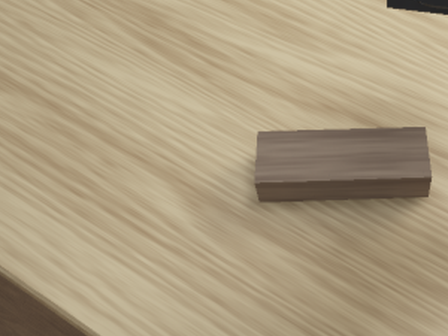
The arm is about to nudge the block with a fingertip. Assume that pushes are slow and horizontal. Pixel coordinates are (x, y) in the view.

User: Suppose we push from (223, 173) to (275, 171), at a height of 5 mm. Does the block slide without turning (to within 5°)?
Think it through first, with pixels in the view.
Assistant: In the view, it goes mostly right.
The center of mass is at (343, 164). Projected to the push's height, it's at (343, 169).
The push's line passes through the center of mass.
Pushing right, through the center of mass, slides it with almost no turn.
Answer: Yes
